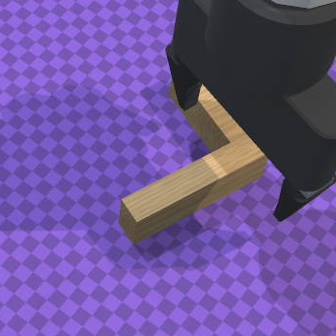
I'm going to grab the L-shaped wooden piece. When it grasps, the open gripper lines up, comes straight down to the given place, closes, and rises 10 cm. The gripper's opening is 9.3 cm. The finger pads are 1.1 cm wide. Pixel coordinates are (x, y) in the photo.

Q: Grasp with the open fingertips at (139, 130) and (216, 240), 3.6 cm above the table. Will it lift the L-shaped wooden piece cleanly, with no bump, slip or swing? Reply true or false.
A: false
